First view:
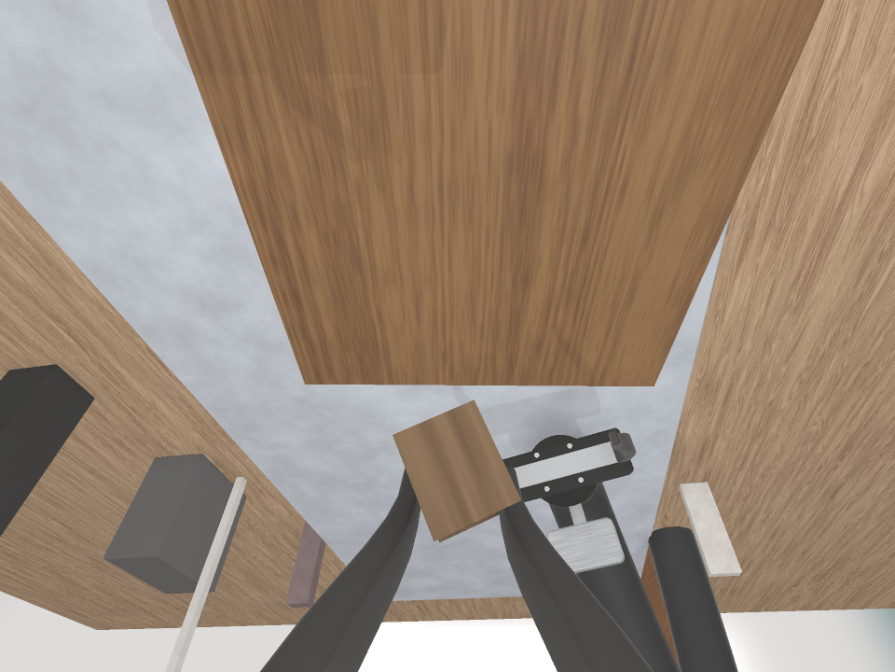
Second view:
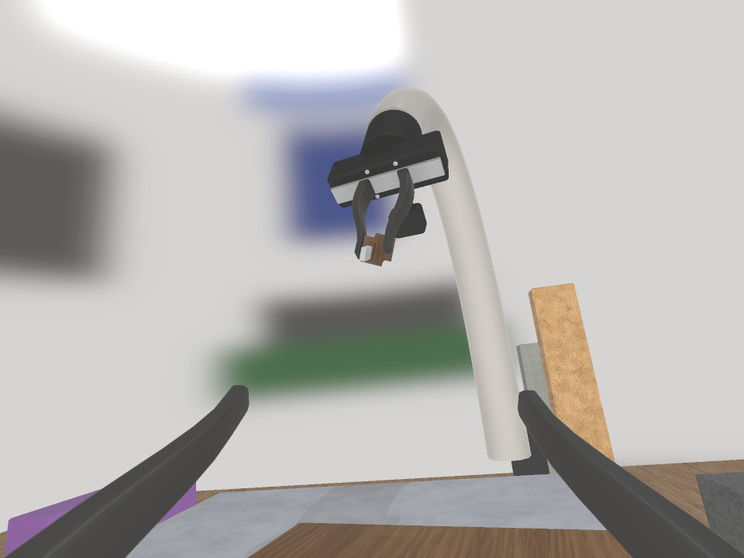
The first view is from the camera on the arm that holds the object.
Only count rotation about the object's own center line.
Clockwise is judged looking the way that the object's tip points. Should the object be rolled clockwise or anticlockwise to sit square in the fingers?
clockwise
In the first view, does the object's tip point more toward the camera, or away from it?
away
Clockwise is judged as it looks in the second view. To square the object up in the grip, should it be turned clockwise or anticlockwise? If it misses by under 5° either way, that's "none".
anticlockwise
